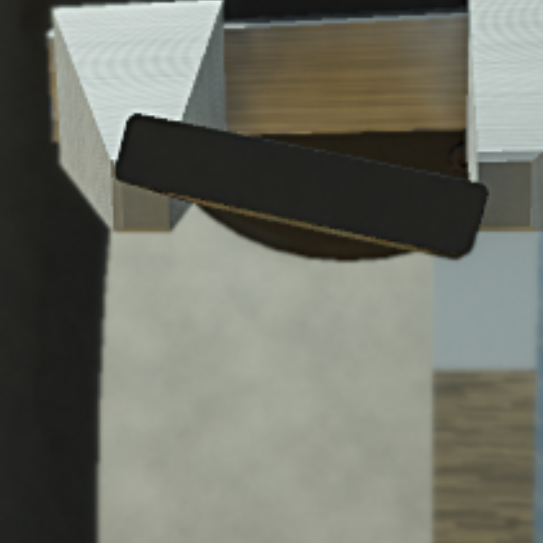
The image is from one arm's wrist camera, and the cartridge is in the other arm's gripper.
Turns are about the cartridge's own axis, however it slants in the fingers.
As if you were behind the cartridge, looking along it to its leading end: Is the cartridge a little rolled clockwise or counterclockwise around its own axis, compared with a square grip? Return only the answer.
counterclockwise
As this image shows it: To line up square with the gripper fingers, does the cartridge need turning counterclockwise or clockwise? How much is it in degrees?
counterclockwise, 14 degrees
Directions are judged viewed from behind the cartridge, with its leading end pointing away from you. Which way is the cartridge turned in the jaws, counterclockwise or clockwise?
counterclockwise
